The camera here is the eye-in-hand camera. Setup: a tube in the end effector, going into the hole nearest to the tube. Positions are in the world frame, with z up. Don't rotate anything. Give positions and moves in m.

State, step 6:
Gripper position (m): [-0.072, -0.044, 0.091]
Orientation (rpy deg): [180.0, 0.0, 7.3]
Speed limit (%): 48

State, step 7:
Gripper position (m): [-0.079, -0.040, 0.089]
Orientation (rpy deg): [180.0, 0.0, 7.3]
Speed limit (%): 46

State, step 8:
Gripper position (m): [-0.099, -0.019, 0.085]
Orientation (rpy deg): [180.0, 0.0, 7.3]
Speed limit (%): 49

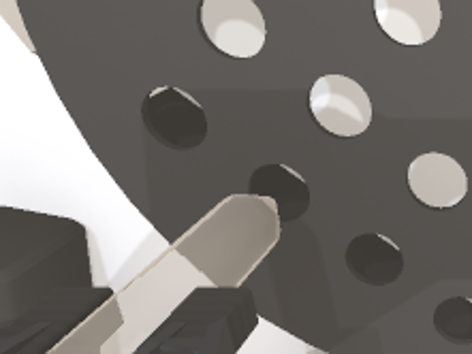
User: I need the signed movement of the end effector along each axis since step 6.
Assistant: [-0.027, 0.025, -0.006]
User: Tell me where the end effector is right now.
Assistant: [-0.099, -0.019, 0.085]
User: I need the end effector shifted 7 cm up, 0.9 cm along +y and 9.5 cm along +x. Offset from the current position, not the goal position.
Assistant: [0.095, 0.009, 0.070]
